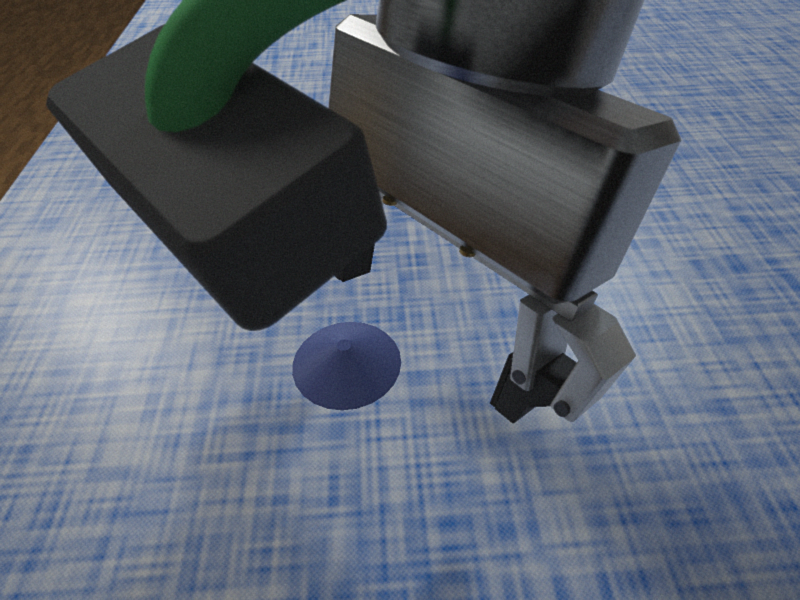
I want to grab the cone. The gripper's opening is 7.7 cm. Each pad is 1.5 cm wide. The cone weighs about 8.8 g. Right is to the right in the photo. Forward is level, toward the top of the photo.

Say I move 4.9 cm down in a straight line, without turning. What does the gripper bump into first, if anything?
The cone
